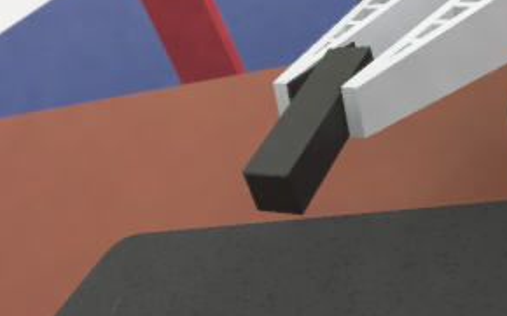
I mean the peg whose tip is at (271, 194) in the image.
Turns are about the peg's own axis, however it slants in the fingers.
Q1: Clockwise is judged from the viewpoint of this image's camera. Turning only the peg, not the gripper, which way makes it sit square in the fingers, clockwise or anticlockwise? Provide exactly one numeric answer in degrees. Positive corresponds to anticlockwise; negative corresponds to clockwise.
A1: 2
